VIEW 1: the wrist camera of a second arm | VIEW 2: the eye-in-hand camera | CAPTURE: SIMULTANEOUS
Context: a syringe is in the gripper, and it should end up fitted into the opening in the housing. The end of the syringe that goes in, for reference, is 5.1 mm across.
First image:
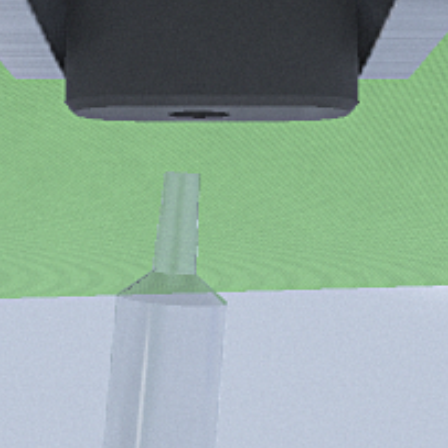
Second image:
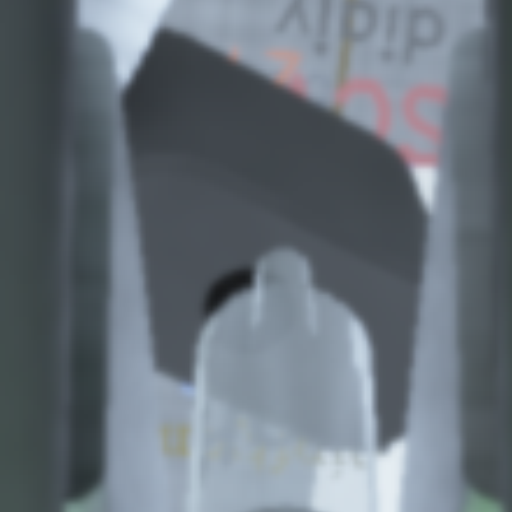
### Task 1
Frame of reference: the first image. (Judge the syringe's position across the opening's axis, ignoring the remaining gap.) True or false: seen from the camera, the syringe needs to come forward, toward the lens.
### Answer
False

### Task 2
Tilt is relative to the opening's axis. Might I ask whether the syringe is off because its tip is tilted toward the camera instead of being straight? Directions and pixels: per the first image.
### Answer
Yes

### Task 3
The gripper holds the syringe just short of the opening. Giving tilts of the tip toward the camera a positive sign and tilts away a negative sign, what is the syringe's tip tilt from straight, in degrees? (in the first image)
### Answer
+4°

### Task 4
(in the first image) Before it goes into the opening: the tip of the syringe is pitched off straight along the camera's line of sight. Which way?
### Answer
Toward the lens

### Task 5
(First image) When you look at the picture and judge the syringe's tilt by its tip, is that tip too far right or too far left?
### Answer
The tip is too far right.

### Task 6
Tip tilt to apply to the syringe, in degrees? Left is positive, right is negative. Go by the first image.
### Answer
+5°

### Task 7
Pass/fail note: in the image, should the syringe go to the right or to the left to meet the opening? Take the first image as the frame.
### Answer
To the right

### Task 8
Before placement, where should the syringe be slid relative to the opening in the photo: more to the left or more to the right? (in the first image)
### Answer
It should be slid more to the right.
